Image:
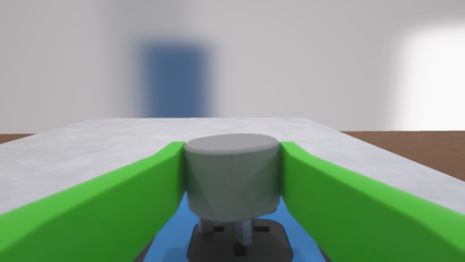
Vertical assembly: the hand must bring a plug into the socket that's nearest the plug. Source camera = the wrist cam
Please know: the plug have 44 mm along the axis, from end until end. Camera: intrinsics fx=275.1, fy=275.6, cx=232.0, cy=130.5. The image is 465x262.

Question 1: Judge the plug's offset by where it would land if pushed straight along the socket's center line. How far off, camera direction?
3 mm too far from the camera.

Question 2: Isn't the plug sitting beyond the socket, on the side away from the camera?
Yes

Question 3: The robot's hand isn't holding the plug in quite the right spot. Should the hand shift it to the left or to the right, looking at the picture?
It should shift it to the right.

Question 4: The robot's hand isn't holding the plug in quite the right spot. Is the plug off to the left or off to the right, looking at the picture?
It's off to the left.

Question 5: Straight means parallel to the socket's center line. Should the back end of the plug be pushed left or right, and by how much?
Right, 2.8°

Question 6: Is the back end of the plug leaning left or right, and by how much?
Left, 2.8°

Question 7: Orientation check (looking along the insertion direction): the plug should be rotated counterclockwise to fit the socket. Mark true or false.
False

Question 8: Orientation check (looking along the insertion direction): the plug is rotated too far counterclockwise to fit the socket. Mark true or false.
True

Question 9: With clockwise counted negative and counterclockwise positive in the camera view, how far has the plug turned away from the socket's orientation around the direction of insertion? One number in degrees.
+26.4°
